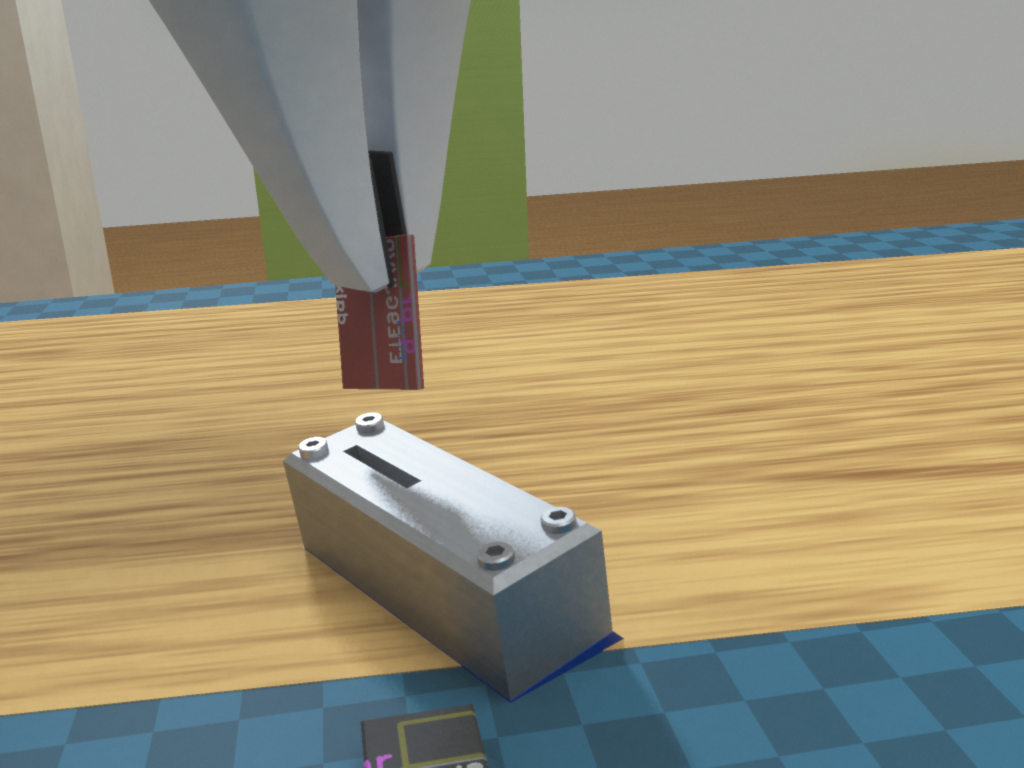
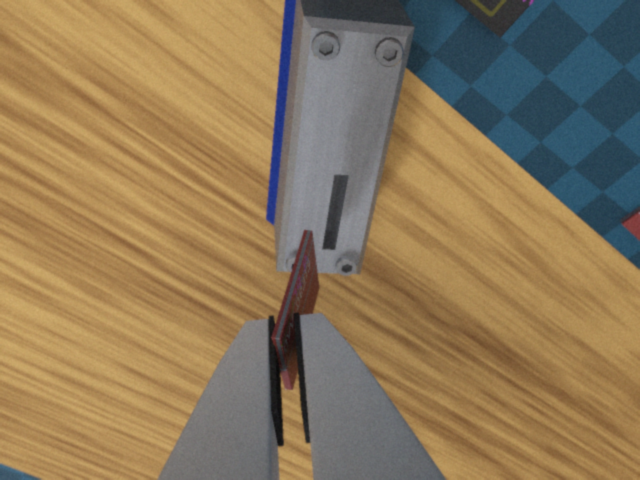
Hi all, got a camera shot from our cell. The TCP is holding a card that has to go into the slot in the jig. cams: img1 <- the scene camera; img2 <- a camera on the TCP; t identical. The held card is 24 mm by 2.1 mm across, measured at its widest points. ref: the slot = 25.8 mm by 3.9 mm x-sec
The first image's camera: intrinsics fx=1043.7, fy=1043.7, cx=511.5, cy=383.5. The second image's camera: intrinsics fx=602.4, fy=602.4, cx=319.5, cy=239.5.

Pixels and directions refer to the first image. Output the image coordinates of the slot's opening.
[380, 465]

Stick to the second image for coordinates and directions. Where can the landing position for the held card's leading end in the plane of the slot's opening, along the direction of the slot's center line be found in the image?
[308, 227]

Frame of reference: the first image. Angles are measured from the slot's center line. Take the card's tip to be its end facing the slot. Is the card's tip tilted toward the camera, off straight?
Yes.

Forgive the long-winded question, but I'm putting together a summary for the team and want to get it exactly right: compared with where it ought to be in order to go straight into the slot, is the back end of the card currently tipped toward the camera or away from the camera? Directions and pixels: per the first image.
Away

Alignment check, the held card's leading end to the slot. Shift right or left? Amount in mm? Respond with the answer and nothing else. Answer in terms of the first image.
left, 4 mm

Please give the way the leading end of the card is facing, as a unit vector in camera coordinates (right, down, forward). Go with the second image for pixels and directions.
[0.21, -0.75, 0.63]

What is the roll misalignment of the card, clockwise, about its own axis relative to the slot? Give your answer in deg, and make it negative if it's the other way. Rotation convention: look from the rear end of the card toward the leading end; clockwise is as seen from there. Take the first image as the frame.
-11

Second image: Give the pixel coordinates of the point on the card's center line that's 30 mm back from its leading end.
[284, 358]

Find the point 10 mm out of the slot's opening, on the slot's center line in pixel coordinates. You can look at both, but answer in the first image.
[372, 424]

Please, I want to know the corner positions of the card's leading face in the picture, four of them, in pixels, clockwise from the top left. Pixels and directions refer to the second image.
[304, 229], [312, 229], [319, 287], [312, 286]

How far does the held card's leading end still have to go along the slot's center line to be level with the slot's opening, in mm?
14 mm

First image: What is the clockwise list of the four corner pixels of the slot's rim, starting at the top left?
[341, 451], [356, 444], [422, 480], [406, 488]

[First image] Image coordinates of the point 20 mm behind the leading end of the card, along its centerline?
[375, 296]

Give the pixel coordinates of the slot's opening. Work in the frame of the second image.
[334, 213]

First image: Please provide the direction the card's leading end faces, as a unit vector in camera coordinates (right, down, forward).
[0.06, 1.00, 0.07]

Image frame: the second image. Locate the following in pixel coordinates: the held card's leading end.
[312, 259]

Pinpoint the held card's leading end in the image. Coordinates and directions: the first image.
[382, 389]

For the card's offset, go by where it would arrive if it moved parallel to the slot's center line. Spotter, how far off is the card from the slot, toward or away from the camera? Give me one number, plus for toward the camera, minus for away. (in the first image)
-8 mm

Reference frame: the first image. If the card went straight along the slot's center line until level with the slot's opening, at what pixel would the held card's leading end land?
[393, 446]
